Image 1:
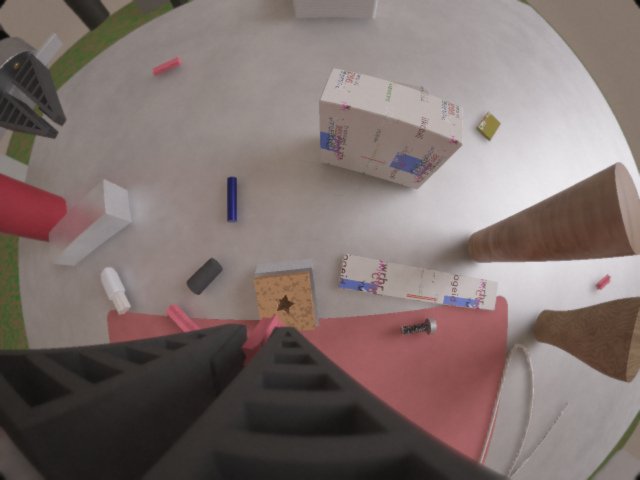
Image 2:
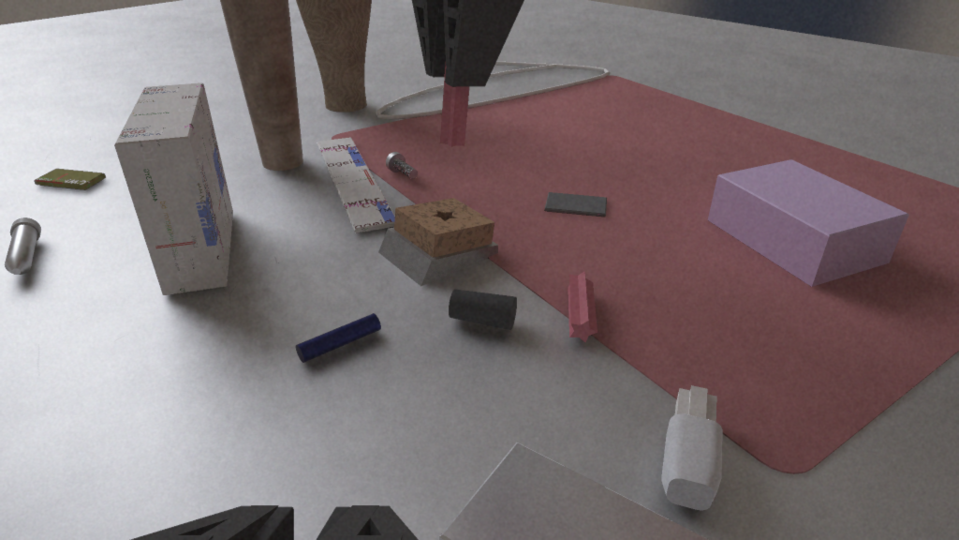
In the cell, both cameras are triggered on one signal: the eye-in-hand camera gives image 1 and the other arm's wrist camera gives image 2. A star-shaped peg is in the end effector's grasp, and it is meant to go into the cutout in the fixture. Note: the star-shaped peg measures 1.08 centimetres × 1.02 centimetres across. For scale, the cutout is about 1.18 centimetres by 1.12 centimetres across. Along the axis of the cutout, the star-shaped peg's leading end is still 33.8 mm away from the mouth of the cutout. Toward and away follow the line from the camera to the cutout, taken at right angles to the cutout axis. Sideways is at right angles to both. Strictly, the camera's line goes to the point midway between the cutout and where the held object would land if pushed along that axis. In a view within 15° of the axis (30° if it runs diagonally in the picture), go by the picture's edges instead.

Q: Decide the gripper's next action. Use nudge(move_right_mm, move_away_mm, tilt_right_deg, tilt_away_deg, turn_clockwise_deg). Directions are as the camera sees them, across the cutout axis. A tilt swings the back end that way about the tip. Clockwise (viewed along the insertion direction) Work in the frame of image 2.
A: nudge(-0.1, -0.1, 1, 0, -7)
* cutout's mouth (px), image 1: (283, 304)
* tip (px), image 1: (273, 324)
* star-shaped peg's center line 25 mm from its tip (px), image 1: (261, 346)
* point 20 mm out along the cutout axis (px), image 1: (278, 314)
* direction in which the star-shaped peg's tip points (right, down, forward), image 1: [-0.02, 0.02, 1.00]
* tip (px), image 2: (452, 143)
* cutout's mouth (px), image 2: (445, 215)
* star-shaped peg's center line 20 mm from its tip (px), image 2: (456, 96)
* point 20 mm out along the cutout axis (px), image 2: (449, 173)
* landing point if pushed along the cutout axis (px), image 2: (445, 215)
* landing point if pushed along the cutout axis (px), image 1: (283, 304)
